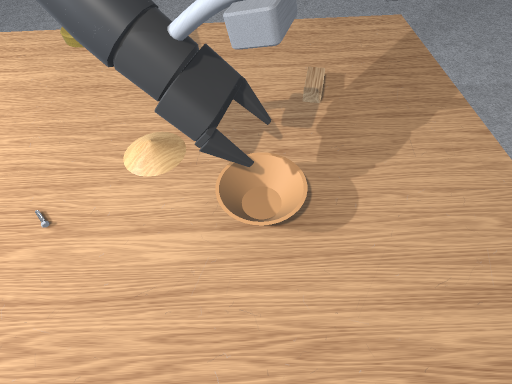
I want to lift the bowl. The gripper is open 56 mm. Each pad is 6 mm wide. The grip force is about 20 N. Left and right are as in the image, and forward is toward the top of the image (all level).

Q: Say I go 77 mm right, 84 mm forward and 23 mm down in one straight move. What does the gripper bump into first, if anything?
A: Nothing
